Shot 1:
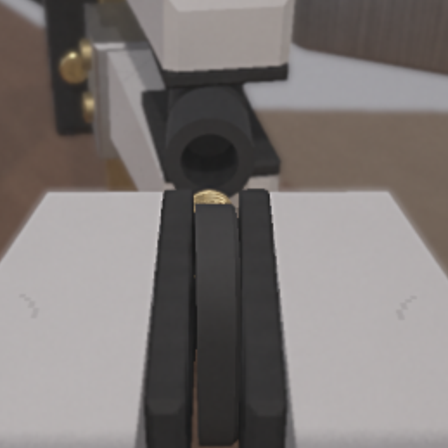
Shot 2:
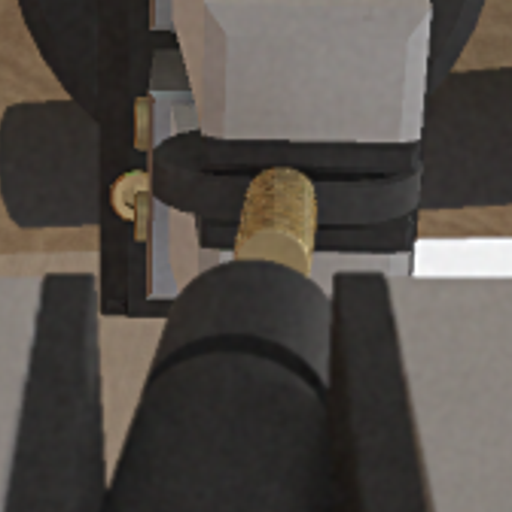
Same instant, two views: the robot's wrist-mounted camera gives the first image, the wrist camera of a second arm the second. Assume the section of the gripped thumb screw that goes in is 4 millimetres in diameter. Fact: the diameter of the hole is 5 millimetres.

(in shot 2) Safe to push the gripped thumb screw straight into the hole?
Yes. It's lined up and straight, so slide it straight in.
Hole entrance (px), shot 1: (209, 161)
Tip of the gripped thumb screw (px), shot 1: (209, 212)
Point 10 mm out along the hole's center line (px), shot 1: (211, 211)
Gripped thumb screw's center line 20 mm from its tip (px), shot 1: (218, 369)
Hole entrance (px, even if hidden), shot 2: (253, 343)
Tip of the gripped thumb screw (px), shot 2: (271, 266)
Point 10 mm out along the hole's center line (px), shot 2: (269, 265)
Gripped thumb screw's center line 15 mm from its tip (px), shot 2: (285, 175)
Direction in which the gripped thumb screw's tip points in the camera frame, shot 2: [-0.10, 0.44, -0.89]
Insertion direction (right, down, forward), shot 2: [-0.12, 0.43, -0.89]
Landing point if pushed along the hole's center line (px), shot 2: (254, 348)
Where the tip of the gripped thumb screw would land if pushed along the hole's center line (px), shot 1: (207, 160)

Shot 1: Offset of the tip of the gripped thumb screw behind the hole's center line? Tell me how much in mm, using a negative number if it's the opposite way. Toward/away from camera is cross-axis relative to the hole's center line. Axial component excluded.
-0.1
